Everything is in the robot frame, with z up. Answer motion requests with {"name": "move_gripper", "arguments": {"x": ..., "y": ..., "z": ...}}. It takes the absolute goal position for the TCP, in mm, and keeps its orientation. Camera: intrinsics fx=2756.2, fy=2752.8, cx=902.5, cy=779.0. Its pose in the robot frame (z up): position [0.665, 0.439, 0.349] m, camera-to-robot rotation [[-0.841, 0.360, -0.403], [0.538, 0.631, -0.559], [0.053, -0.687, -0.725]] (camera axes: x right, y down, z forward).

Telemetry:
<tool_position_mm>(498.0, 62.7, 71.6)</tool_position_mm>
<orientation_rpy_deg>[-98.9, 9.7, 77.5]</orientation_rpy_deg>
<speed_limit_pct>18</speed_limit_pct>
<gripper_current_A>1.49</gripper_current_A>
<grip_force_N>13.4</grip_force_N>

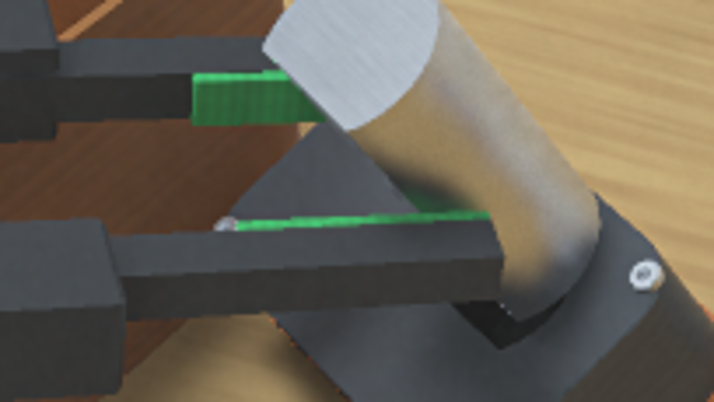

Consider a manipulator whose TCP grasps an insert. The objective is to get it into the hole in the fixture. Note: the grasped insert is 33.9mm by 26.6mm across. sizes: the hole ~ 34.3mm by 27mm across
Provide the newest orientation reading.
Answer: [-98.9, 9.7, 77.5]
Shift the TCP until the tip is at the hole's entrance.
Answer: {"name": "move_gripper", "arguments": {"x": 501.2, "y": 60.8, "z": 65.2}}
